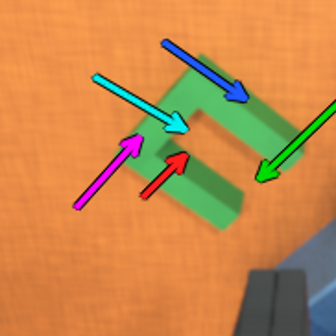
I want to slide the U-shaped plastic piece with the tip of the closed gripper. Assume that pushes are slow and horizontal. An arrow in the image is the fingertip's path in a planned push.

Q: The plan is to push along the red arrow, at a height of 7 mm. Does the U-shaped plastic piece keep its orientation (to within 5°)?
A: Yes.
